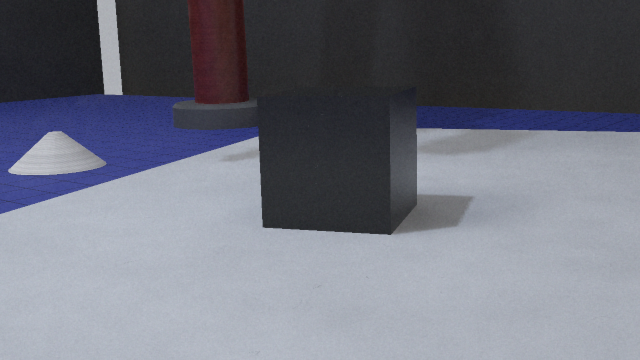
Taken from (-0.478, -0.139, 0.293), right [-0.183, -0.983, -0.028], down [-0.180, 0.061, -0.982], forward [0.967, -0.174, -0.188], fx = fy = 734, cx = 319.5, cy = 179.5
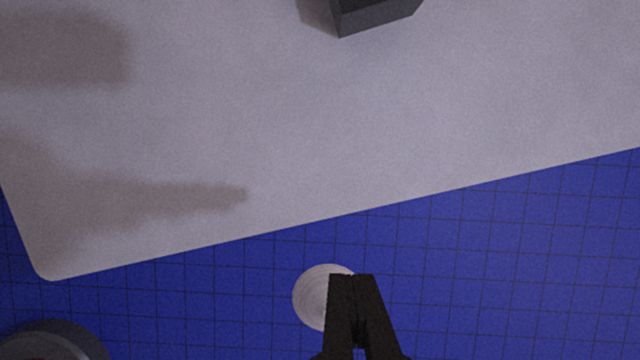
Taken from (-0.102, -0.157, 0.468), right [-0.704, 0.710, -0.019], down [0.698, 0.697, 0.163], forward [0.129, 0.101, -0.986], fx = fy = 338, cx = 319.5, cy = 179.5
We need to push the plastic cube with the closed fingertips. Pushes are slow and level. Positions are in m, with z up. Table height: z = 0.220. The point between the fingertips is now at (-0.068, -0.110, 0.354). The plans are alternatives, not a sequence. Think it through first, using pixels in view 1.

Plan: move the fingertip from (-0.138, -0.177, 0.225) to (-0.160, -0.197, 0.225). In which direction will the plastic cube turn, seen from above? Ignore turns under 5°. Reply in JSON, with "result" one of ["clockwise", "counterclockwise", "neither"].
Center of mass: (342, 154)
Path: (270, 186) to (320, 193)
Looking along the push, its line passes 0.013 m left of the center of mass.
Pushing on the left turns it clockwise.
Answer: {"result": "clockwise"}

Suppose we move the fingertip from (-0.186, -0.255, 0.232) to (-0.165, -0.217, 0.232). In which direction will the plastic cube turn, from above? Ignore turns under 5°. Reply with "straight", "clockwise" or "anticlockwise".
Center of mass: (342, 154)
Path: (464, 180) to (366, 177)
Looking along the push, its line passes 0.025 m right of the center of mass.
Pushing on the right turns it counterclockwise.
Answer: anticlockwise
